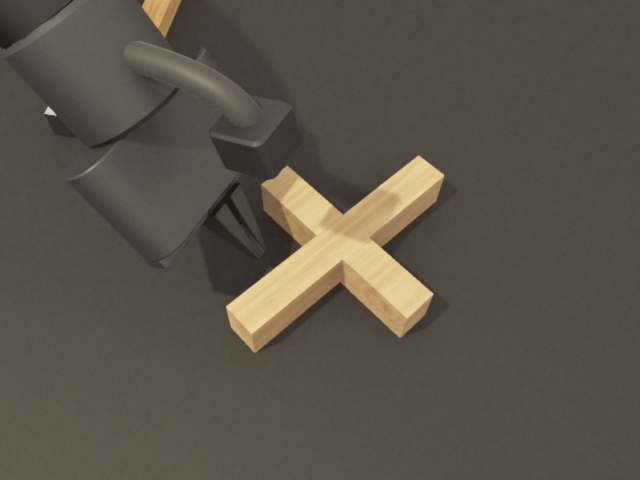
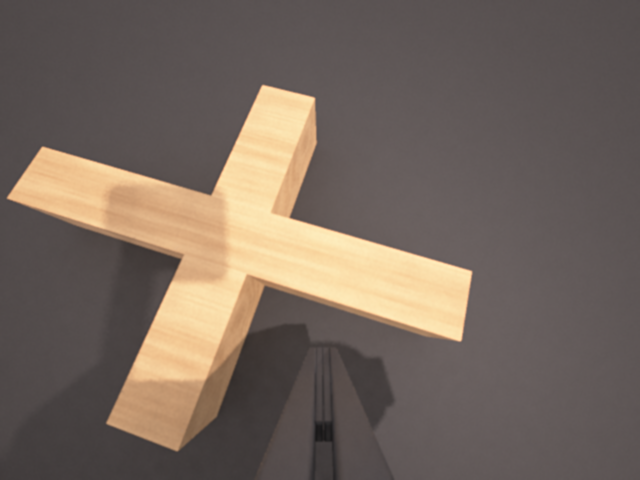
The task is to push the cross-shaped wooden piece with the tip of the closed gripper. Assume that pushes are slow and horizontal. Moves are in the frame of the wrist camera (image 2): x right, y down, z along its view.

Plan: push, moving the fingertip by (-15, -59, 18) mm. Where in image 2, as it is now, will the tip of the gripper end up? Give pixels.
(284, 185)

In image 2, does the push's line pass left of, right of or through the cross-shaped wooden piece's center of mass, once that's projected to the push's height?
Right of it

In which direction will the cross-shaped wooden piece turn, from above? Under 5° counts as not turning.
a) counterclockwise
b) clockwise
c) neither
a

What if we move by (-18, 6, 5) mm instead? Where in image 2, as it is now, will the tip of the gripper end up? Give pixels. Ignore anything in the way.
(270, 364)
